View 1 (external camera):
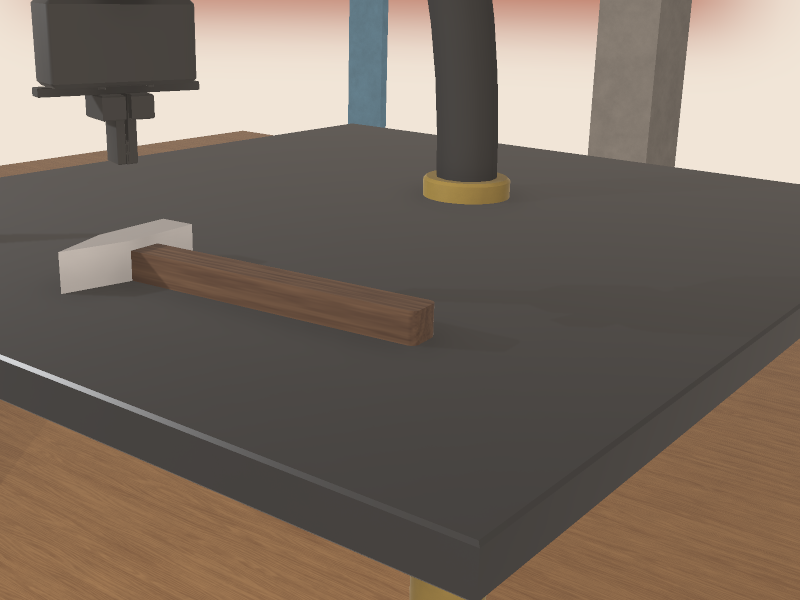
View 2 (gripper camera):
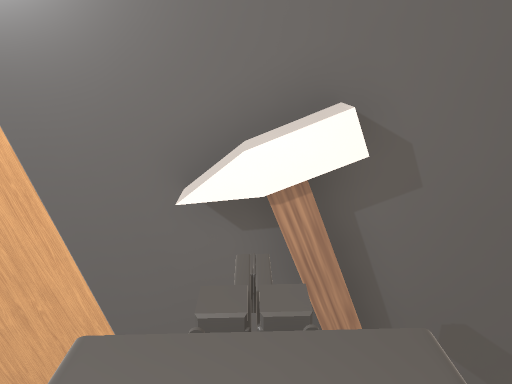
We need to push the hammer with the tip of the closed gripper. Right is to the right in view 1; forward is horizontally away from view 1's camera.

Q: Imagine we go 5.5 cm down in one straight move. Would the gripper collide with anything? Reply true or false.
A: false
